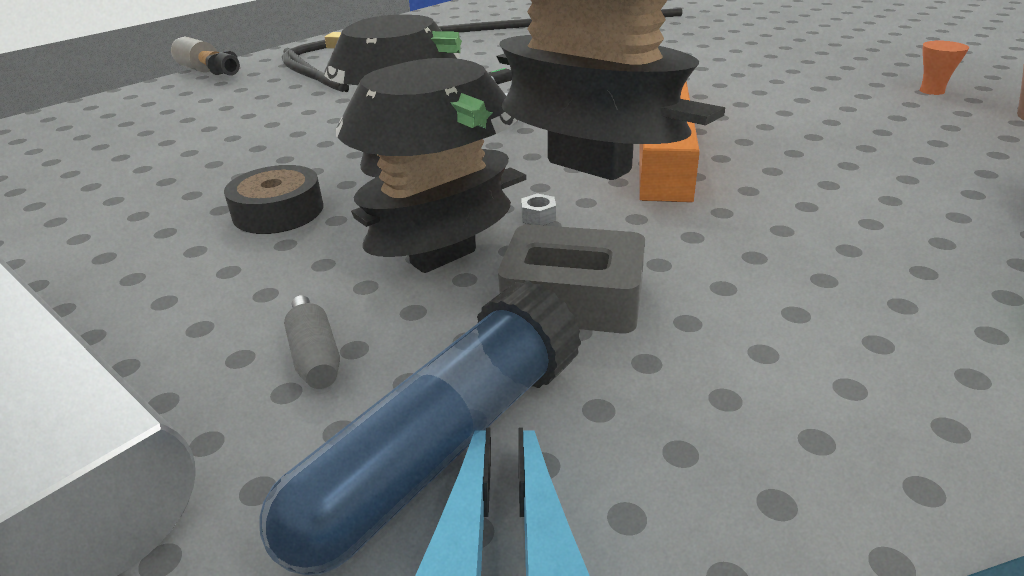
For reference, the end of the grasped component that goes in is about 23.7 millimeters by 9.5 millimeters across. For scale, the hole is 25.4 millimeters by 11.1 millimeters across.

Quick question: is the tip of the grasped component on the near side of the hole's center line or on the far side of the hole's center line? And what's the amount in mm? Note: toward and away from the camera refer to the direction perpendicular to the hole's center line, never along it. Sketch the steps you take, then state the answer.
Leading end at (588, 166), hole at (566, 255)
Gap along the axis ≈ 30.7 mm
Pushed straight in, it lands at (586, 260)
Its miss has a component of 3.9 px to the near side
Scale that way ≈ 1.72 px/mm
Offset = 3.9 / 1.72 = 2.3 mm
Answer: near side, 2.3 mm
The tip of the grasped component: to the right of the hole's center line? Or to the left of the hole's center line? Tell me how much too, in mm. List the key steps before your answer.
Leading end at (588, 166), hole at (566, 255)
Gap along the axis ≈ 30.7 mm
Pushed straight in, it lands at (586, 260)
Its miss has a component of 19.8 px right
Scale that way ≈ 3.29 px/mm
Offset = 19.8 / 3.29 = 6.0 mm
Answer: right, 6.0 mm
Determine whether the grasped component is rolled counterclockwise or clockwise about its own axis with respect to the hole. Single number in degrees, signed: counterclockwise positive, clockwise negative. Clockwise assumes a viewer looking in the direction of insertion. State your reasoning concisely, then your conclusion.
Across its leading end, its midline runs from (557, 157) to (622, 175)
Matched to the hole, that would run from (548, 164) to (629, 168)
So it's rolled about 29° clockwise
Answer: -29
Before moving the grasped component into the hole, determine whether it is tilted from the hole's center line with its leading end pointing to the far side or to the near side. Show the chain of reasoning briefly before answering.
If it were straight, the grasped component would be seen about 66° from end-on
It's seen about 69° from end-on
Its upper end leans 69 - 66 = 3° to the far side, so its leading end points to the near side
Answer: near side
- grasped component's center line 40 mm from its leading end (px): (593, 14)
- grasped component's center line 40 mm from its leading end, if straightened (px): (592, 15)
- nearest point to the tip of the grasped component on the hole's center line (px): (567, 162)
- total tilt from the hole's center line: 2°
